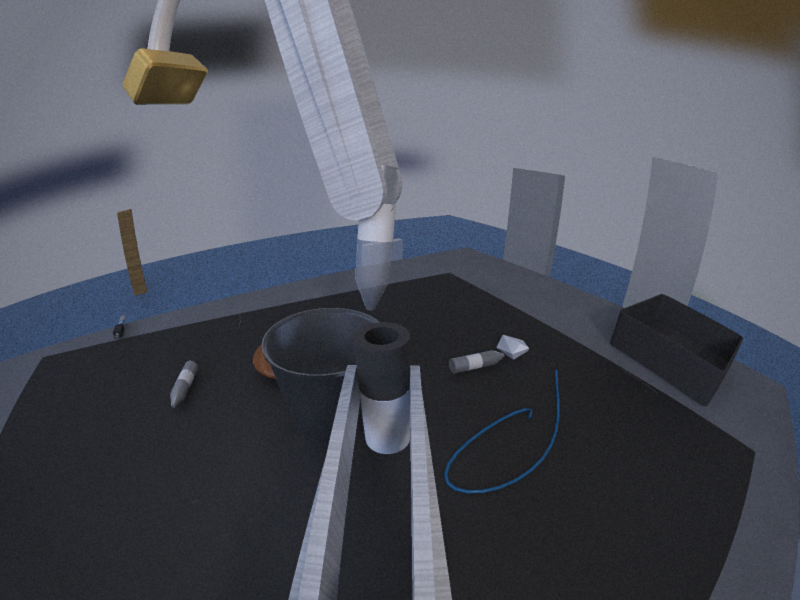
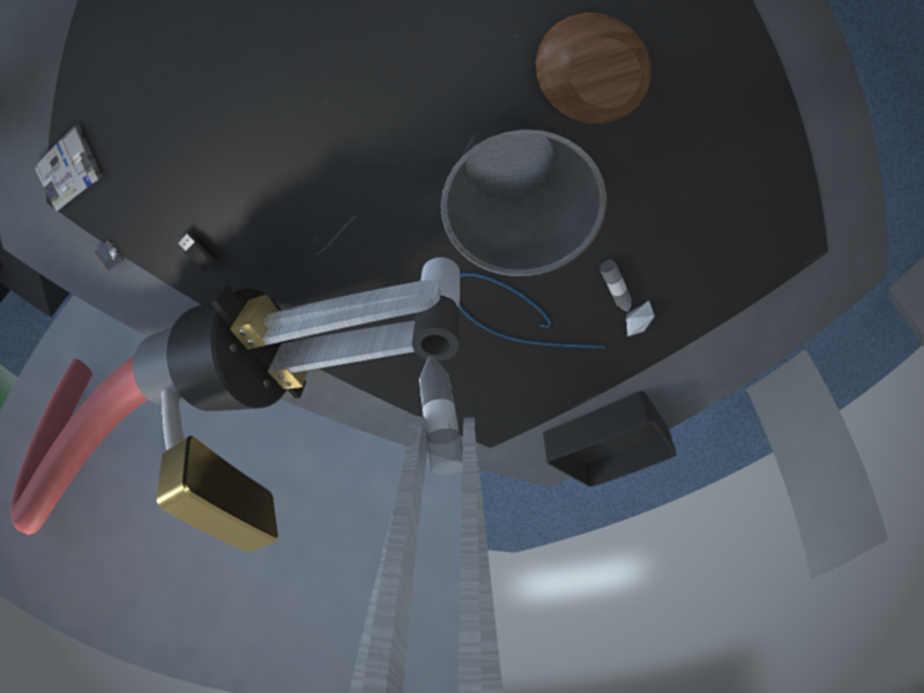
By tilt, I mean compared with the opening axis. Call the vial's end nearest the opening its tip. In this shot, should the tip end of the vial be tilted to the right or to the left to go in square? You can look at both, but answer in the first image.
It should be tilted to the right.
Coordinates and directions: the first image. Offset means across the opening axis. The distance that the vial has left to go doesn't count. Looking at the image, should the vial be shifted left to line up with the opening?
No
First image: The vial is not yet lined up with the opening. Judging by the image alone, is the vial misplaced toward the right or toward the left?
Toward the left
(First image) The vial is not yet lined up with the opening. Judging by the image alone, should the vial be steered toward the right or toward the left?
Toward the right
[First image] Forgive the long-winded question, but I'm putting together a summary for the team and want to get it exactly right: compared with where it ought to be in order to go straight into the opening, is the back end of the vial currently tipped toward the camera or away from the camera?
Away
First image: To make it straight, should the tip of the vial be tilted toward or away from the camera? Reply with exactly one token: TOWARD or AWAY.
AWAY
